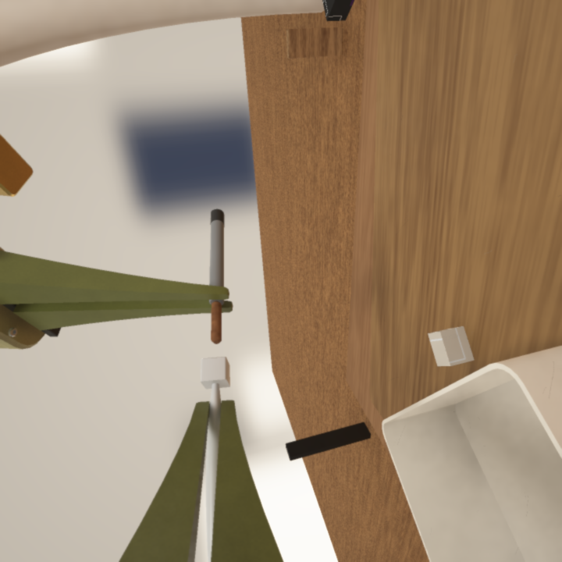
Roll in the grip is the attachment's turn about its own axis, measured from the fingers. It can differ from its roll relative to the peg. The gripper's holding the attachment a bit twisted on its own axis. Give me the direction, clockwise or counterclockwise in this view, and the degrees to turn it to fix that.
Clockwise, 7°
